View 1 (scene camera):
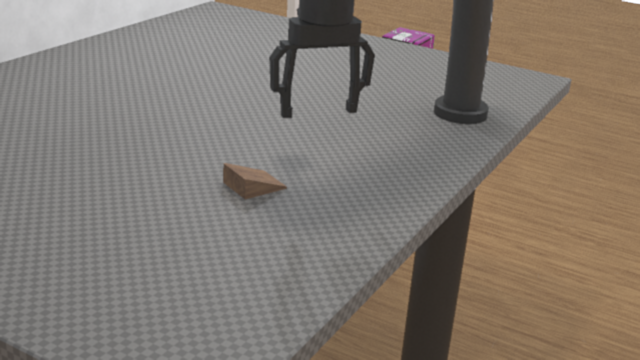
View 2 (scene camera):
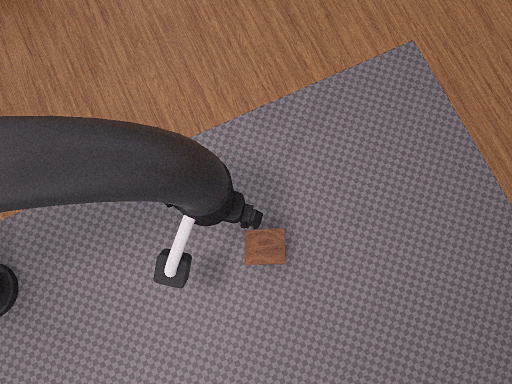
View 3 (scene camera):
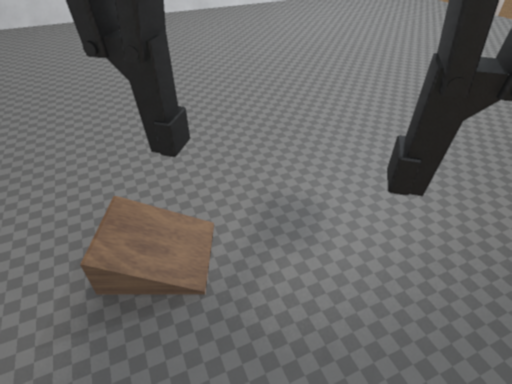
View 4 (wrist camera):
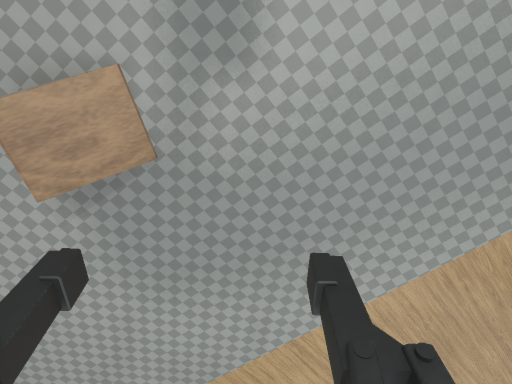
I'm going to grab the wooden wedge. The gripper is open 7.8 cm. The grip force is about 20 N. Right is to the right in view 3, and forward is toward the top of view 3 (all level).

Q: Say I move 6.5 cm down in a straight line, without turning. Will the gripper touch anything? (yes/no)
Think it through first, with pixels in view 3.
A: Path of the gripper's tip: (279, 163) to (273, 267)
Height above the table: 10.2 cm to 3.7 cm
Nothing is in the way.
Answer: no
